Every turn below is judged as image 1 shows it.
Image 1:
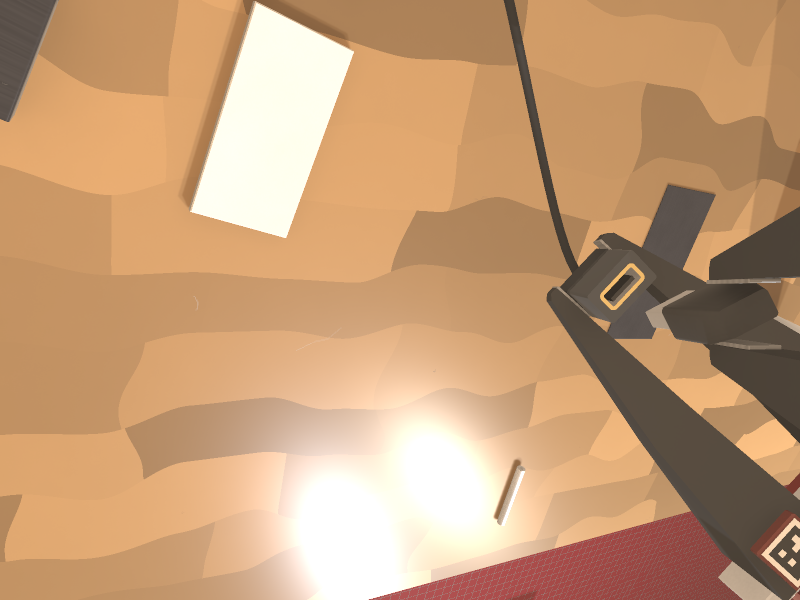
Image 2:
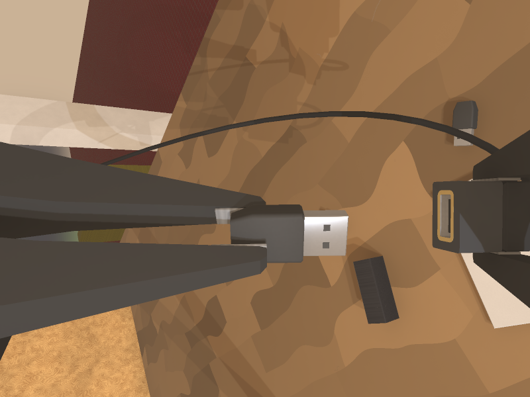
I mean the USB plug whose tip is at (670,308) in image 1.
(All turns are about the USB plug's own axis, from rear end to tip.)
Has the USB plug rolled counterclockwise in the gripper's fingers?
Yes
